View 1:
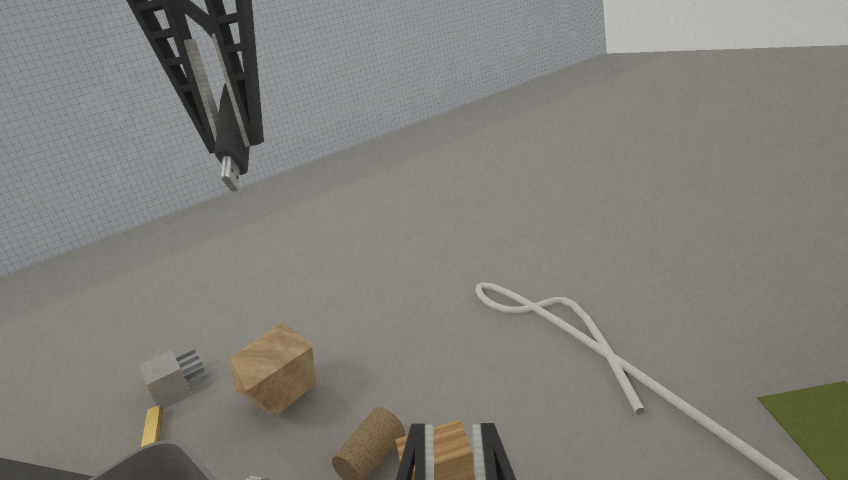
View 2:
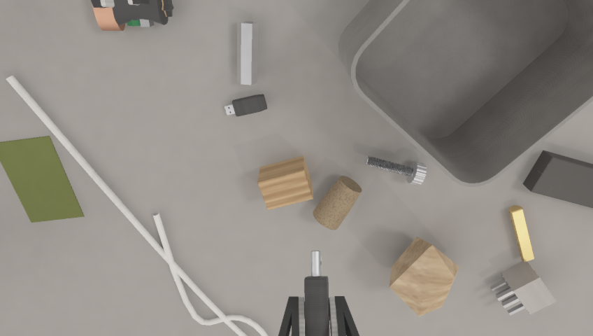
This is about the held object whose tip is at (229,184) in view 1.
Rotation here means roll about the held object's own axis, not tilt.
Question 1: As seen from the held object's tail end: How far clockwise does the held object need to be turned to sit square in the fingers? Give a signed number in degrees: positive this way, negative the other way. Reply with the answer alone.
7

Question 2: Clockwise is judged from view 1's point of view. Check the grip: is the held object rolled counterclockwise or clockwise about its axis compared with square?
Clockwise

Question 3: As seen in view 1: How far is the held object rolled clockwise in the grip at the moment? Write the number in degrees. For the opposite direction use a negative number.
7
